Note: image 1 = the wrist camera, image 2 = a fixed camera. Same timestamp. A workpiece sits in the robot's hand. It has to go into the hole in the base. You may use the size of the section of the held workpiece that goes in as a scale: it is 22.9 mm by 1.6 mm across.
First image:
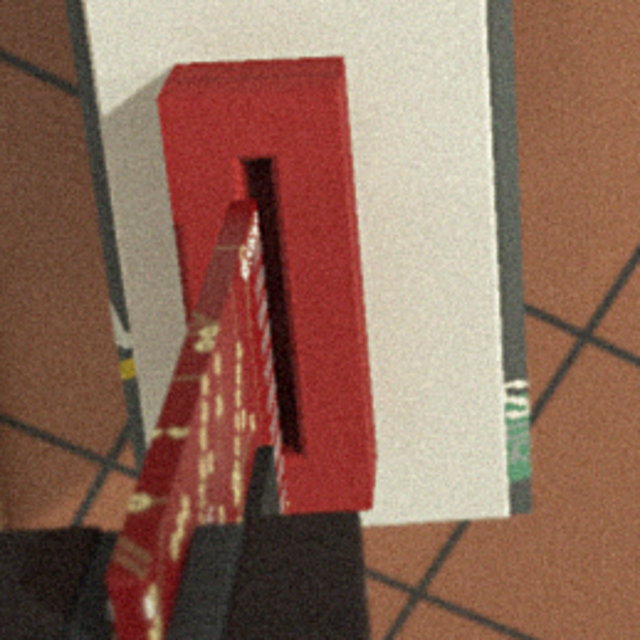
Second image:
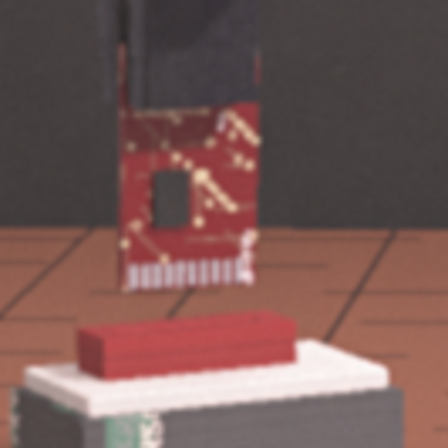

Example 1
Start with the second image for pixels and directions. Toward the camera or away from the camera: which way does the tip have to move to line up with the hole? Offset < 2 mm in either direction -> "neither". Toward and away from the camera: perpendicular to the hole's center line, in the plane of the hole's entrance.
neither
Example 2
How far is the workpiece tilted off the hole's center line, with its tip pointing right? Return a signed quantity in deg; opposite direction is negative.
-2
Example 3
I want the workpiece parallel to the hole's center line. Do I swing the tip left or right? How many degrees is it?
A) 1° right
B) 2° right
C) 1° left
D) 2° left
B
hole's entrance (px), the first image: (271, 316)
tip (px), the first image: (260, 358)
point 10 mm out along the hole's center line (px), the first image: (253, 392)
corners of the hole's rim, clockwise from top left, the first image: (238, 162), (270, 160), (301, 458), (272, 460)
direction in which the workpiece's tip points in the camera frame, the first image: [-0.09, -0.33, 0.94]
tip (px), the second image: (187, 286)
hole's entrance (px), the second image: (186, 324)
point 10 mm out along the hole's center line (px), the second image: (185, 262)
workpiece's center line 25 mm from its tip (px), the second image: (188, 129)
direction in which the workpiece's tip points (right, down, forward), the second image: [0.00, 0.97, 0.26]
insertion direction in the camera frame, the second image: [0.02, 0.97, 0.25]
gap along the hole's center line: 0.61 cm
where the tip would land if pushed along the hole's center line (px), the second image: (187, 324)
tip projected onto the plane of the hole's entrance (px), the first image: (270, 314)
